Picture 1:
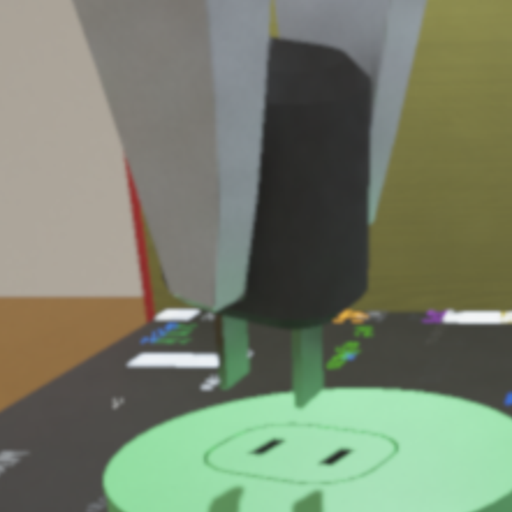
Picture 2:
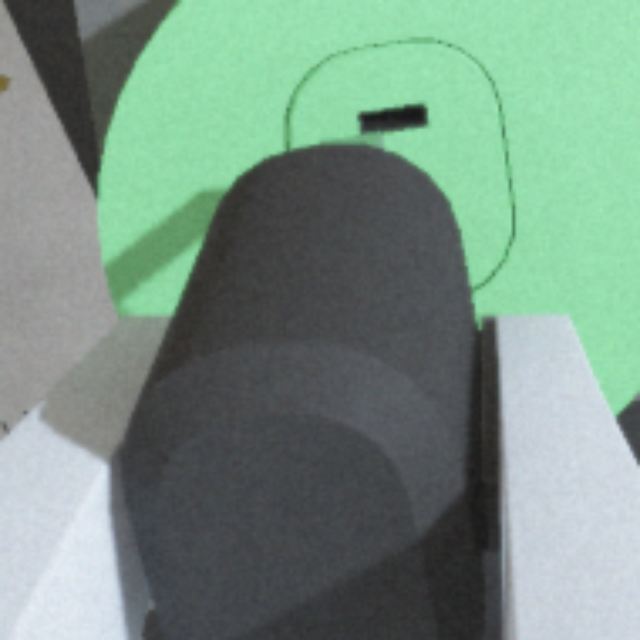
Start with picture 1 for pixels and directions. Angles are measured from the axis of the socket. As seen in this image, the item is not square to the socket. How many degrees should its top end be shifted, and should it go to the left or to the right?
3 degrees, to the left

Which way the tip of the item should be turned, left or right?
It should be turned to the right.

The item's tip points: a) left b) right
a

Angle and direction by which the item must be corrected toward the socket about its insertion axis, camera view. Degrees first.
3° clockwise

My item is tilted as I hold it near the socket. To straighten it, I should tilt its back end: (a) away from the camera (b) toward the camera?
a

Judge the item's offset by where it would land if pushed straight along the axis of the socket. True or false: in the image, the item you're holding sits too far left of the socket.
True

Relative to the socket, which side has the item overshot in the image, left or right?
Left

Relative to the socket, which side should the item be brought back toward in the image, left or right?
Right

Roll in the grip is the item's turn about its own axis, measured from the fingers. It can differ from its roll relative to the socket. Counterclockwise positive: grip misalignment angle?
+8°

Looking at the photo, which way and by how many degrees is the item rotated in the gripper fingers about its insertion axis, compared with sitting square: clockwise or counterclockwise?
counterclockwise, 8°

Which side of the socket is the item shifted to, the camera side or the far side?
The camera side, 2.8 mm.

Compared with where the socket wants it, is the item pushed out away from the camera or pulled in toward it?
Pulled in
